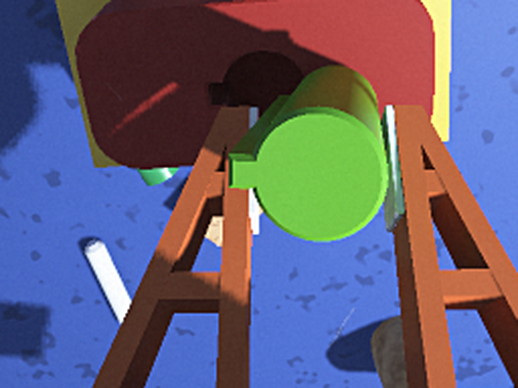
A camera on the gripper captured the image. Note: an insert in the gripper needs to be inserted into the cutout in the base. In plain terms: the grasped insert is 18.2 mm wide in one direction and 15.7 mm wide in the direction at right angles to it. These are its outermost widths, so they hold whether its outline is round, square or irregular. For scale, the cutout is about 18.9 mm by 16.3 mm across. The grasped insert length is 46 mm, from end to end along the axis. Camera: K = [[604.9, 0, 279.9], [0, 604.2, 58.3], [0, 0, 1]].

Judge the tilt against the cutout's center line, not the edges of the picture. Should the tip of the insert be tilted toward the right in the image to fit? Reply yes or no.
no

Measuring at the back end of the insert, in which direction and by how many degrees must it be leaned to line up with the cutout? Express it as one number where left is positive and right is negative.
-6°

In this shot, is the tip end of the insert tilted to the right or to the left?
It's tilted to the right.

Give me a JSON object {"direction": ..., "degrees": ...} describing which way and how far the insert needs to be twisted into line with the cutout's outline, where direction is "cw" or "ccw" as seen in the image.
{"direction": "ccw", "degrees": 4}

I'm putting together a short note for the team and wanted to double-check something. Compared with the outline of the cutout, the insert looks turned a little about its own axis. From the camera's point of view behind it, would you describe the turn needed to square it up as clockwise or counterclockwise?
Counterclockwise

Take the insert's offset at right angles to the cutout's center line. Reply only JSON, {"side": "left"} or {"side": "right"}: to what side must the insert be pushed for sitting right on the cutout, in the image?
{"side": "left"}

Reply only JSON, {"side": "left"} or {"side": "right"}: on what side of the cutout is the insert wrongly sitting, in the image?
{"side": "right"}

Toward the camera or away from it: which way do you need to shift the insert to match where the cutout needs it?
Toward

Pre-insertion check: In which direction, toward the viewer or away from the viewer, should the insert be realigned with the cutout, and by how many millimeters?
Toward the viewer, 2.6 mm

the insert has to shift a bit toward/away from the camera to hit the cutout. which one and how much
toward, 2.6 mm

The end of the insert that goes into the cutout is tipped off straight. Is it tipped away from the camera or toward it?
away

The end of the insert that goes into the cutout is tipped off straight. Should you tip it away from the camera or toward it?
toward
